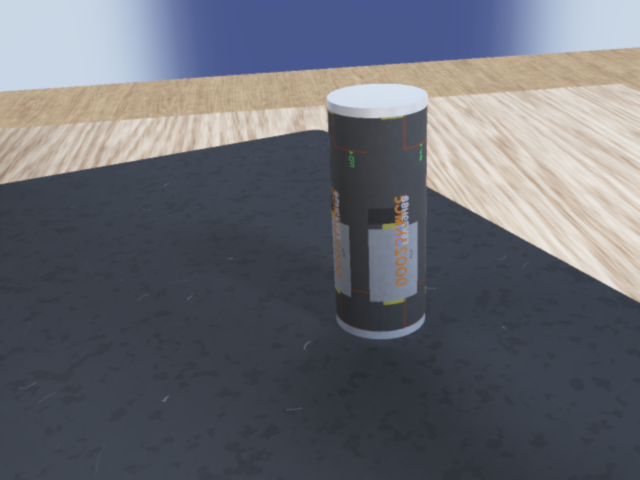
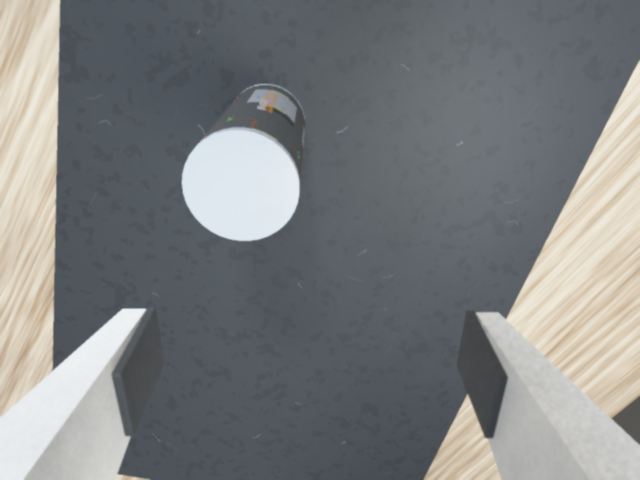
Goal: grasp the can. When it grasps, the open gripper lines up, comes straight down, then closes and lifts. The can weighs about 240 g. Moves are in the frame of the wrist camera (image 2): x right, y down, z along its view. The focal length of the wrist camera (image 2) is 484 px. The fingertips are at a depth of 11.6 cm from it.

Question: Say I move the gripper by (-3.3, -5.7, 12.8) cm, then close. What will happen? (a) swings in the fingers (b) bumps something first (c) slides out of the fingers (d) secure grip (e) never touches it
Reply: d
